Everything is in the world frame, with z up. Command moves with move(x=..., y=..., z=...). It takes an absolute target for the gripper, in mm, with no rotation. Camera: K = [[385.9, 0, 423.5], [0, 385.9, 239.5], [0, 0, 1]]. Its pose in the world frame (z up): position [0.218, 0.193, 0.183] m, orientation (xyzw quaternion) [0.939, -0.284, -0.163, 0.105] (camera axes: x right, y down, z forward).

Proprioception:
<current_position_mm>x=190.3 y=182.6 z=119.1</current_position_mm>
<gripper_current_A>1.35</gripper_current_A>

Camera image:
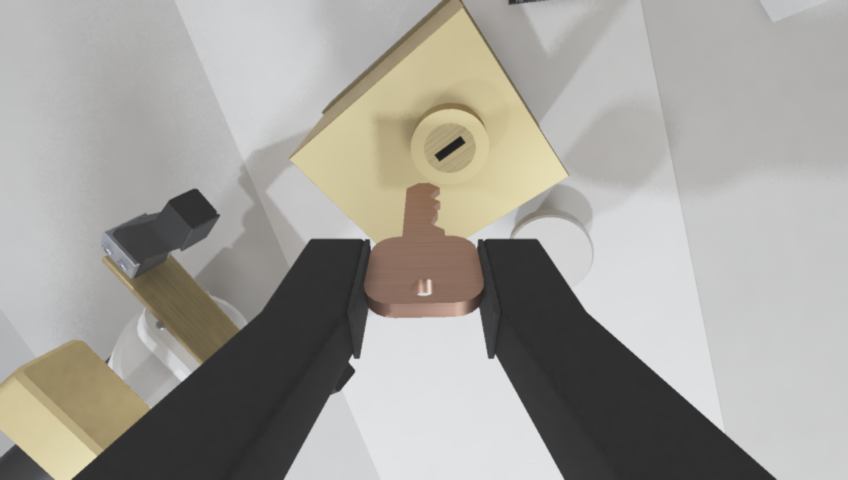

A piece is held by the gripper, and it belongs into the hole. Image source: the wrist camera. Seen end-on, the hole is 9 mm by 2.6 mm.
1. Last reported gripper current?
1.35 A

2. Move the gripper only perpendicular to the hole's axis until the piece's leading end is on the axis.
move(x=197.6, y=181.2, z=118.5)
